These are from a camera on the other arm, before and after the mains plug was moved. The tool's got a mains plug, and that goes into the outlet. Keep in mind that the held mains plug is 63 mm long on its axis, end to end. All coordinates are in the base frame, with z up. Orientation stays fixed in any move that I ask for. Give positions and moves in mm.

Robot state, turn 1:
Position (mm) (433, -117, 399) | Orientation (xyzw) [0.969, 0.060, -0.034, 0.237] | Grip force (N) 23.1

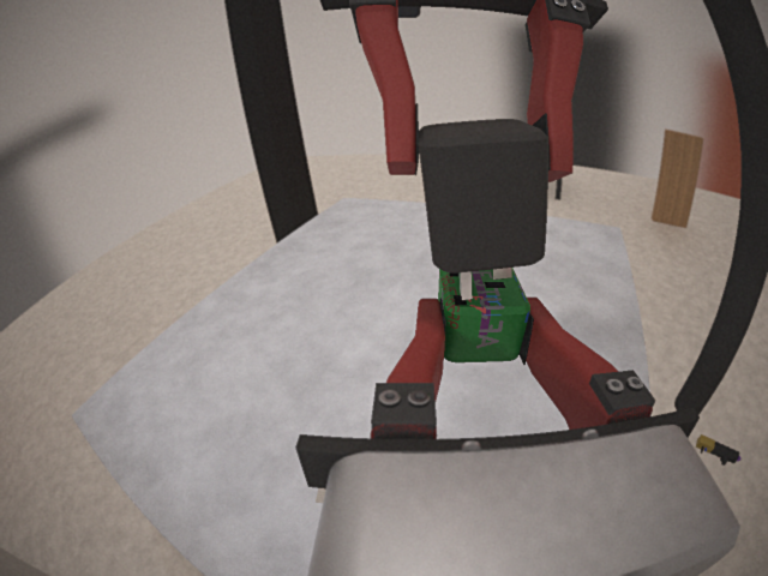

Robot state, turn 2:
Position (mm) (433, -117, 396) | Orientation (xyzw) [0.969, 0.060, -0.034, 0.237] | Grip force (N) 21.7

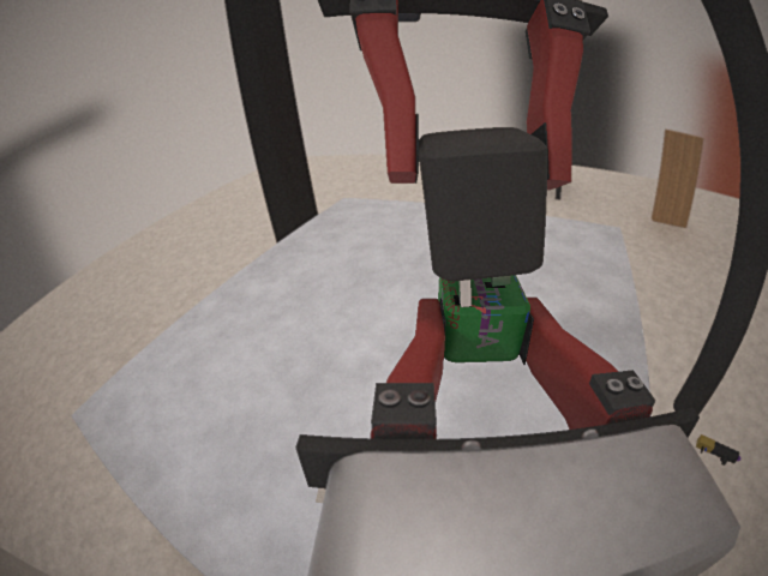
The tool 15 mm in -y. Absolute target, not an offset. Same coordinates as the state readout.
(433, -132, 396)

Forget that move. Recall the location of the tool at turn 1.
(433, -117, 399)
